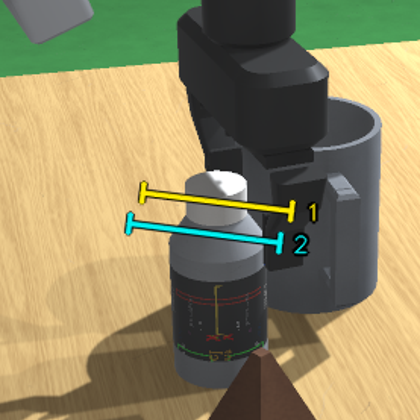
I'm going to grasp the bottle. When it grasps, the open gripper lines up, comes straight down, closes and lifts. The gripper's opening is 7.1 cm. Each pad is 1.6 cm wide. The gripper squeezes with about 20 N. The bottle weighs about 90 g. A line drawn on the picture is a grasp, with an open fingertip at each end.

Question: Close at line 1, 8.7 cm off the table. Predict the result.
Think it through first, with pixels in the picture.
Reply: Open fingertips: [142, 192] and [291, 211]
Way in: clear.
The fingers overlap it by 0.9 cm from their tips.
Width at the pads: 2.7 cm
Once gripped, the pads press on it head-on.
Weight: about 90 g
Center of mass: [218, 288], 0.1 cm horizontally from the middle of where it's gripped
The pads can hold that.
Answer: It's held firmly, and lifts cleanly.
